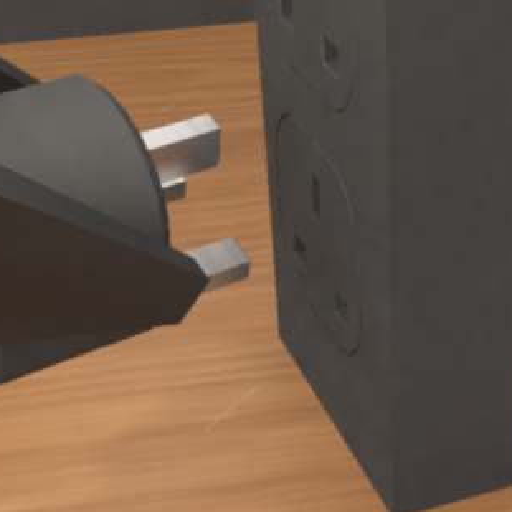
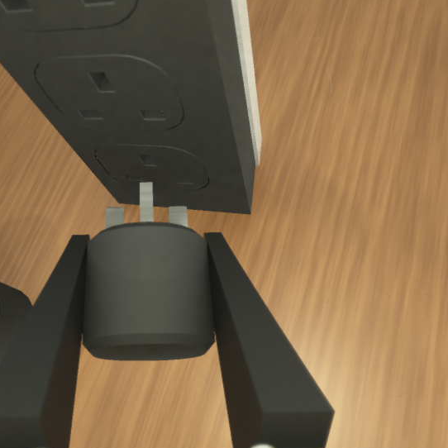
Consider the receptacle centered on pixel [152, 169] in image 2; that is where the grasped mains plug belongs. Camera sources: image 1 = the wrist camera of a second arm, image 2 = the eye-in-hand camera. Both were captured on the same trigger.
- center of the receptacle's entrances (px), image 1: (316, 234)
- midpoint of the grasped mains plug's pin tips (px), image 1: (212, 174)
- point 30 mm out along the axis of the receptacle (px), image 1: (159, 268)
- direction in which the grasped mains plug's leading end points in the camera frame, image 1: [0.82, -0.35, 0.46]
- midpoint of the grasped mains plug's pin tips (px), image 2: (146, 196)
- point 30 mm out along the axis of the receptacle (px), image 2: (136, 241)
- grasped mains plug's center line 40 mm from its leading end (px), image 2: (148, 322)
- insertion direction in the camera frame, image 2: [0.20, -0.87, 0.45]
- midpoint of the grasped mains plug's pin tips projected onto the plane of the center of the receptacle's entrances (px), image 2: (157, 144)
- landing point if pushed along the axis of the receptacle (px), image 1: (327, 151)

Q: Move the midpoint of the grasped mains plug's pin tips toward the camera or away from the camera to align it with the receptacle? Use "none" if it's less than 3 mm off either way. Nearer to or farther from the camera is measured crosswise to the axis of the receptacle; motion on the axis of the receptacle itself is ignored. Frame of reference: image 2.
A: away

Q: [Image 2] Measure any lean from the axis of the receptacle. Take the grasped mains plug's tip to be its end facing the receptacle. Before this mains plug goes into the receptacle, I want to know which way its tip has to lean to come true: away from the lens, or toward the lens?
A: Toward the lens

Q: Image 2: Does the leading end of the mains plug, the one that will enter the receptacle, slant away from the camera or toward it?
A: away

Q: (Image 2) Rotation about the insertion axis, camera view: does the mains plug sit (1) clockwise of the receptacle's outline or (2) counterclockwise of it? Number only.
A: 1

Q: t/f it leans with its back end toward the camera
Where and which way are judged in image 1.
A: true

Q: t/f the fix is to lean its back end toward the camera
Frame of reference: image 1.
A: false

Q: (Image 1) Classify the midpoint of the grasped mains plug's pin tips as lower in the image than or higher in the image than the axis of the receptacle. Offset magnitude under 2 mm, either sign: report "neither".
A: higher
